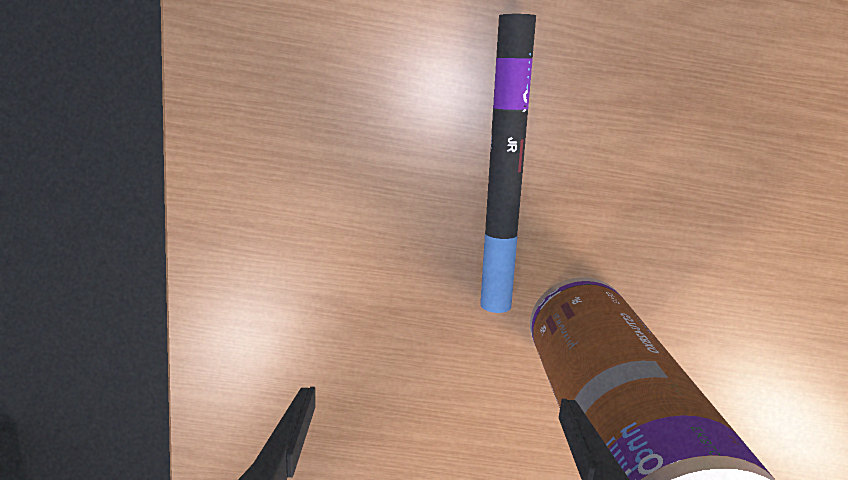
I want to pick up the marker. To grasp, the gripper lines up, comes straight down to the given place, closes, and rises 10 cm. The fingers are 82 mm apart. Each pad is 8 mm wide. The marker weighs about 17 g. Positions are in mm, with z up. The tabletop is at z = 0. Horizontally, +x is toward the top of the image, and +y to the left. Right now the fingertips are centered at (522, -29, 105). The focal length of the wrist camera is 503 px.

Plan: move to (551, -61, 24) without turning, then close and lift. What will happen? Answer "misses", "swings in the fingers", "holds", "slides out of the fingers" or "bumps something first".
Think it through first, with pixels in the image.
Open fingertips: (415, 236) and (589, 245)
Their height above the table: 24 mm
Way in: clear.
Between the pads: nothing. They close 8 mm short of it.
Answer: misses

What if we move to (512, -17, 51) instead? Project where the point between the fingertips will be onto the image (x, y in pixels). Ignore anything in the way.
(407, 343)

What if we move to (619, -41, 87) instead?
(477, 100)

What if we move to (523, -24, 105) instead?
(424, 399)

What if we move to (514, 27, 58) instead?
(303, 347)

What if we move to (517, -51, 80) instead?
(493, 371)

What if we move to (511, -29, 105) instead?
(437, 427)

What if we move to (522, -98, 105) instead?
(644, 402)

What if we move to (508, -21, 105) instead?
(413, 437)
